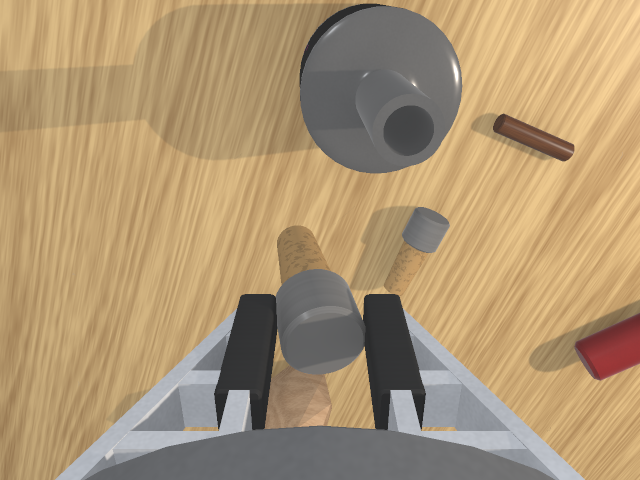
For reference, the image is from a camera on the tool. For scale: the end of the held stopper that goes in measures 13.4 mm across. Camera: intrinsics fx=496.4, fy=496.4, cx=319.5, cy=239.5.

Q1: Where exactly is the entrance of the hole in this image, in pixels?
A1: [408, 131]
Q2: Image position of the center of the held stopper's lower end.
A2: [296, 242]
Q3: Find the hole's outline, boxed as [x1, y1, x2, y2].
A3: [383, 105, 433, 155]
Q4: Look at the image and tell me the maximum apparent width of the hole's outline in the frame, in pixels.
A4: 53 px
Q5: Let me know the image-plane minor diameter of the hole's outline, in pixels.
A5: 48 px
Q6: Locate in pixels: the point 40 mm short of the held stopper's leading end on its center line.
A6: [321, 329]
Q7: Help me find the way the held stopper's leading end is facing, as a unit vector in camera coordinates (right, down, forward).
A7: [-0.18, -0.48, 0.86]
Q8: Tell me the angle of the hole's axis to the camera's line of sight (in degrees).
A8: 19°
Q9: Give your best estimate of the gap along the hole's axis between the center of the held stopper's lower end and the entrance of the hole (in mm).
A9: 4 mm
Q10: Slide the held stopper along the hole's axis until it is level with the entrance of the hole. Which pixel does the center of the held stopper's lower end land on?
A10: [296, 236]
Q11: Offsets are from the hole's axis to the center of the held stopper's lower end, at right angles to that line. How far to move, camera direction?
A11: 22 mm toward the camera.
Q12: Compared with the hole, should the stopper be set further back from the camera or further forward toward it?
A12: Further forward
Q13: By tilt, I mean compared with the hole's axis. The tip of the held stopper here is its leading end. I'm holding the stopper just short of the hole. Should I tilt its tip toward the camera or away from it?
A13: Away from the camera.
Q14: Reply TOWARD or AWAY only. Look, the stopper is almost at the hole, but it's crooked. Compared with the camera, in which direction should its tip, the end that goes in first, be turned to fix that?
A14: AWAY
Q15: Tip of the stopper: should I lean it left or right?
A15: Right.
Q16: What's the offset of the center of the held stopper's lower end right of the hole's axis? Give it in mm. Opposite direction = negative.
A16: -38
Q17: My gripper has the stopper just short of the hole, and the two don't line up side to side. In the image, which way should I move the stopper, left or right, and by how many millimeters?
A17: Right, 38 mm
